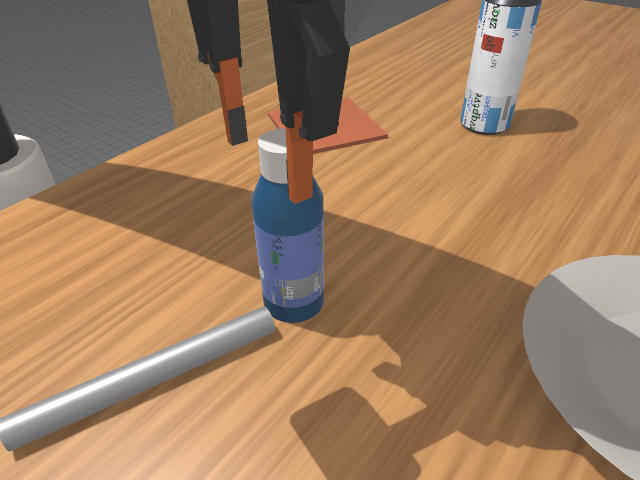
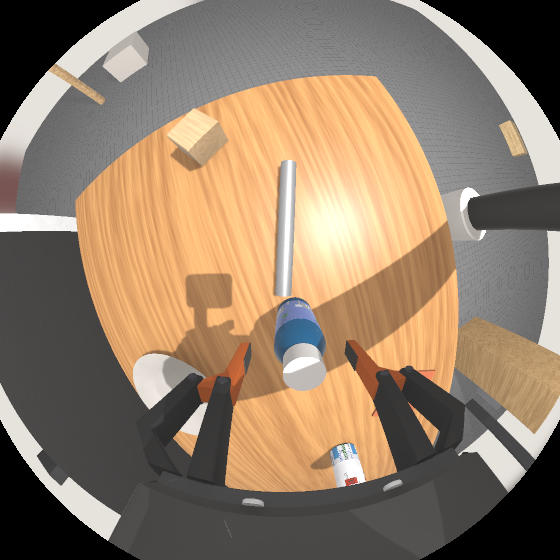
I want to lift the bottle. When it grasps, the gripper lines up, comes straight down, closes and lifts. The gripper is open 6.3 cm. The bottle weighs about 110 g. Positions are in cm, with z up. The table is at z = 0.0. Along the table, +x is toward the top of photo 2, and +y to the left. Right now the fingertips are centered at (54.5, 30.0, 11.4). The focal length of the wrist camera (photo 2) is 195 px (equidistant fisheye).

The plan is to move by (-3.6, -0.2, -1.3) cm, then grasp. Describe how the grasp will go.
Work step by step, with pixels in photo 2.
Open fingertips: (259, 379) and (337, 377)
Their height above the table: 10.1 cm
Way in: clear.
Between the pads: nothing. They close 0.2 cm to the side of it.
Answer: The fingers miss it, and close on air.

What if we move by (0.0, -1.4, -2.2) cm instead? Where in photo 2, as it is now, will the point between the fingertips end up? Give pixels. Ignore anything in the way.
(314, 335)

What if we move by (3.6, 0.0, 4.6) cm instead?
(311, 324)
